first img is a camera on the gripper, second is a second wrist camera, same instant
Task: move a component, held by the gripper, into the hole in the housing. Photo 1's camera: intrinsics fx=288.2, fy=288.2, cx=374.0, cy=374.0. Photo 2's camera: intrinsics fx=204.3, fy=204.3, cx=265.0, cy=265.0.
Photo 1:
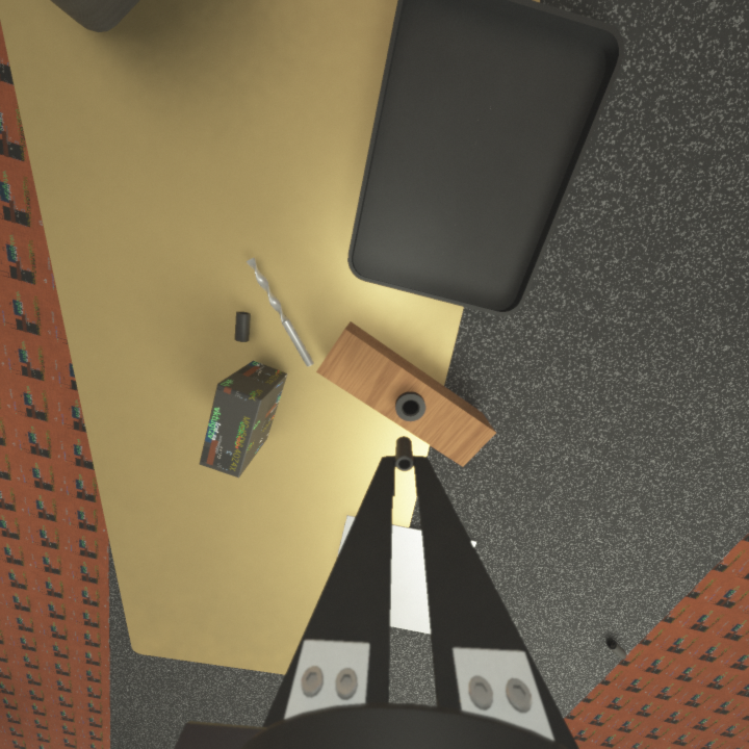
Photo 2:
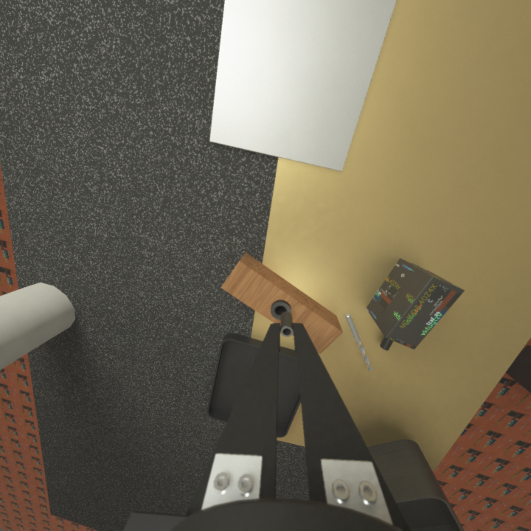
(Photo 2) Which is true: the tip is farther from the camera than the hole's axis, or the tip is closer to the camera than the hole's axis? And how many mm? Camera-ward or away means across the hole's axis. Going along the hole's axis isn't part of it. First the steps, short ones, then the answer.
Photo 2: tip at [286, 316], hole at [280, 311]
Photo 1: tip at [403, 443], hole at [410, 408]
Let g be the gap along the axis, d the offset away from photo 2's camera, and s the offset to the right in photo 2
s ≈ 5.2 mm
In photo 2 it looks 3.8 mm out along the axis: 0.52 g + 0.85 d - 0.02 s = 3.8
In photo 1 it looks 19.0 mm out along the axis: 0.44 g - 0.87 d - 0.2 s = 19.0
Solving: g = 24.7 mm, d = -10.5 mm
Answer: closer, 10.5 mm
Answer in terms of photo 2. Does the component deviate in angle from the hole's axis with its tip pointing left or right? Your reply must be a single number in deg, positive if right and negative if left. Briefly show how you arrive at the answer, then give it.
Tip at [286, 316]
10 mm back along its center line: [286, 323]
If it were straight, that would be at [286, 323]
The difference has a component of 0.5 px right
At about 1.32 px/mm, that's 0.5 / 1.32 = 0.4 mm
Its tail end leans asin(0.4 / 10) = 2° that way, so its tip points left
Answer: -2
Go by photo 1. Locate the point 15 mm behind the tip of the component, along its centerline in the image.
[404, 458]
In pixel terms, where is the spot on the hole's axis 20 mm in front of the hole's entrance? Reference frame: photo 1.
[413, 423]
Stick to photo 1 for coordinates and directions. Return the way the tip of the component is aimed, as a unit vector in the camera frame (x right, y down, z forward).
[0.08, -0.33, 0.94]
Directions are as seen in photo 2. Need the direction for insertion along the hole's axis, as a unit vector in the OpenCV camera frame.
[0.11, -0.32, 0.94]
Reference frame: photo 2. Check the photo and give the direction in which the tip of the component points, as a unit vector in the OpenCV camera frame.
[0.08, -0.33, 0.94]
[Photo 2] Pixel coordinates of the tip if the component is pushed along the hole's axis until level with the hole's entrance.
[286, 301]
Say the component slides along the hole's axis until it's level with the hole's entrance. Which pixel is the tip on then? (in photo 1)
[401, 422]
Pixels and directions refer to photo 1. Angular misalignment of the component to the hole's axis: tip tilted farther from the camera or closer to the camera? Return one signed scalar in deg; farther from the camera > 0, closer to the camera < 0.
0
